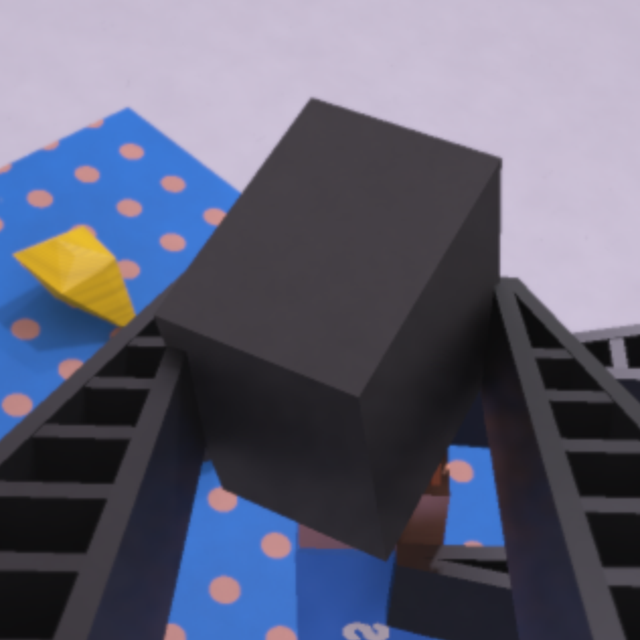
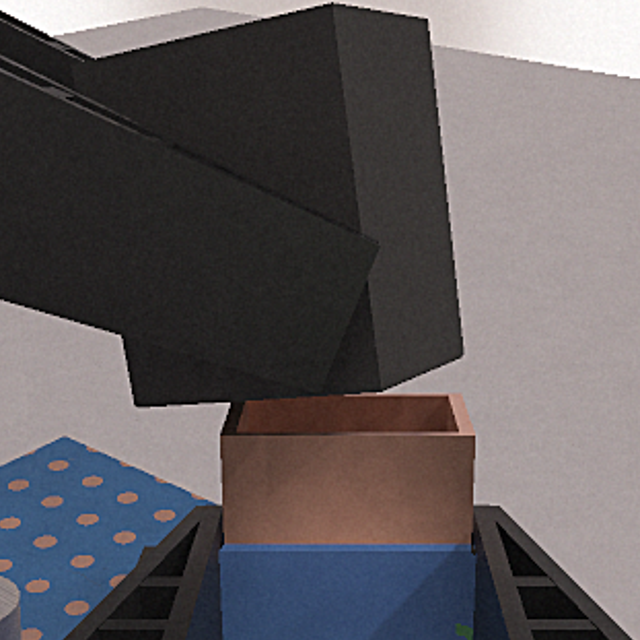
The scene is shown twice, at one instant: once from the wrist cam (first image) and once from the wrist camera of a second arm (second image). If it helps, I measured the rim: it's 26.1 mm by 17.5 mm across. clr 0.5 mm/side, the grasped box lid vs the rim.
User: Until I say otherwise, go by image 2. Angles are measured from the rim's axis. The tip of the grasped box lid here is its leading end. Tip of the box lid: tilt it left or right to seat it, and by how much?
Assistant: Left by 7.7°
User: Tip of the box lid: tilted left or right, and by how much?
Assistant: Right by 7.7°
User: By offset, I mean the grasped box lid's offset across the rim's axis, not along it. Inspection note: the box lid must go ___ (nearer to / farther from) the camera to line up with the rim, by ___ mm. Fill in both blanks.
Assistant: Nearer to, 1 mm
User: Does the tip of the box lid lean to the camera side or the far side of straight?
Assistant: It leans to the camera side, by 6.5°.
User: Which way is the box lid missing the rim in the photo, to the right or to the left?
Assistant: It's missing it to the left.
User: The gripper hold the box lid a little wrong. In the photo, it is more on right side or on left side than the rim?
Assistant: Left side
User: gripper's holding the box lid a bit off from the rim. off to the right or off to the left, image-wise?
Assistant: to the left
